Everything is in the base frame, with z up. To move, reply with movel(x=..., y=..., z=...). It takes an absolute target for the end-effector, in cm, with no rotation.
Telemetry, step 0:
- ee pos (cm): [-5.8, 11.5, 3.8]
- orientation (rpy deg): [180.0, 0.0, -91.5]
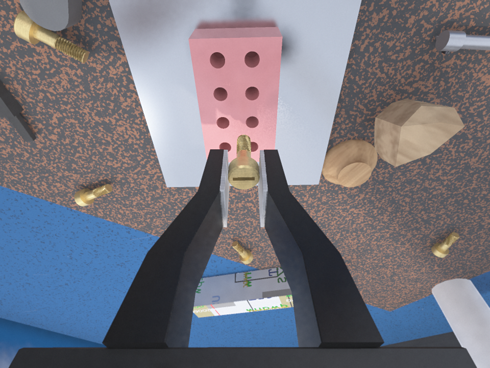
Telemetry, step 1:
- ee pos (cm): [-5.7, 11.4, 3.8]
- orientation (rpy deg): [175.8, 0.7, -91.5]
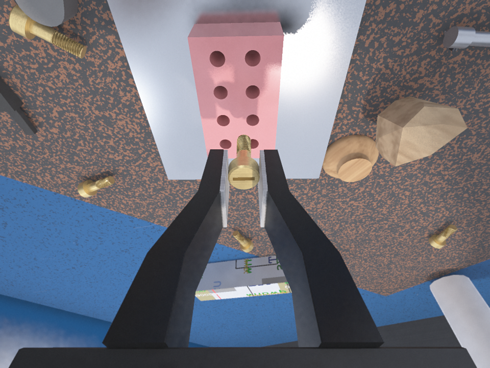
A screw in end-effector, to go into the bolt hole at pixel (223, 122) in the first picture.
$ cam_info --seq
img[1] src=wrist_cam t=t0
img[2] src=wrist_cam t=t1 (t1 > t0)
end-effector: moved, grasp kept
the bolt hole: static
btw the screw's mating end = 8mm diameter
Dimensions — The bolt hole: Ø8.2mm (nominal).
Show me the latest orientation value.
[175.8, 0.7, -91.5]
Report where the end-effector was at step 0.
[-5.8, 11.5, 3.8]
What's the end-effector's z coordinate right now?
3.8
